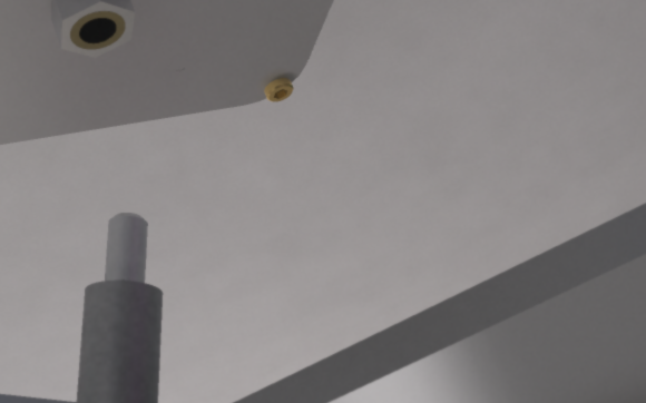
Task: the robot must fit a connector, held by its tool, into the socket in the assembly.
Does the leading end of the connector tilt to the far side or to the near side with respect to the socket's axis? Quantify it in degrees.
3° to the near side
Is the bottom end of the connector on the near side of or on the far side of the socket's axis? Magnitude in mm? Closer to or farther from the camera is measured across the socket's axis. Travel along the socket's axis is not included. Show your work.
Leading end at [128, 217], socket at [97, 30]
Gap along the axis ≈ 31.2 mm
Pushed straight in, it lands at [70, 45]
Its miss has a component of 6.1 px to the far side
Scale that way ≈ 4.19 px/mm
Offset = 6.1 / 4.19 = 1.5 mm
Answer: 1.5 mm to the far side
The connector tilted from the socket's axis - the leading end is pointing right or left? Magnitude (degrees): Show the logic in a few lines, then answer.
Leading end at [128, 217]
20 mm back along its center line: [120, 356]
If it were straight, that would be at [171, 345]
The difference has a component of 52.8 px left
At about 7.61 px/mm, that's 52.8 / 7.61 = 6.9 mm
Its rear end leans asin(6.9 / 20) = 20° that way, so its leading end points right
Answer: 20° right
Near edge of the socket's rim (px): [94, 18]
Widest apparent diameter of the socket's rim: 38 px
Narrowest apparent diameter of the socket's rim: 25 px
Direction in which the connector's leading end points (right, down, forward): [0.00, -0.94, 0.34]
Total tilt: 20°
